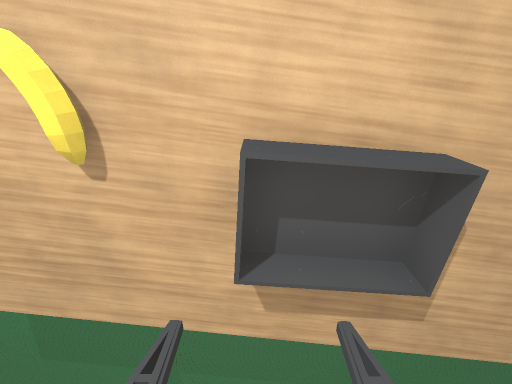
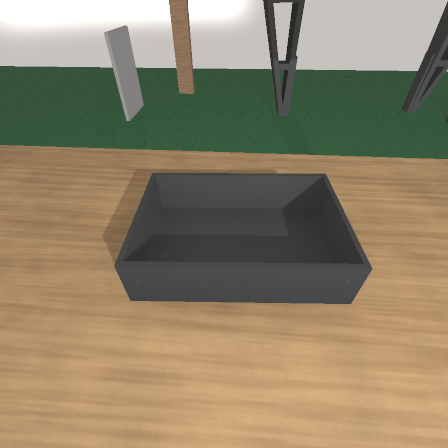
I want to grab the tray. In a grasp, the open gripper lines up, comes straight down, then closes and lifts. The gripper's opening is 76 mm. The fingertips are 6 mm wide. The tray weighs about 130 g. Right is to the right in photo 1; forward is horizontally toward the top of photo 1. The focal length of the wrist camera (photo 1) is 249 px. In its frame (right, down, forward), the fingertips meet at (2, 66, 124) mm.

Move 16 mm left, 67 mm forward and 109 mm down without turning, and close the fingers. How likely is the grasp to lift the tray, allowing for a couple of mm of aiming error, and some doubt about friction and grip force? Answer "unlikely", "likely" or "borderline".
unlikely

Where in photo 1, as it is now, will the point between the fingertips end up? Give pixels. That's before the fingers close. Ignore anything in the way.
(239, 143)

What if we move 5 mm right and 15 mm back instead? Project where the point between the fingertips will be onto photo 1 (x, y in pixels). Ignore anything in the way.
(268, 346)

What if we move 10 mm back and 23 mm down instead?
(259, 302)
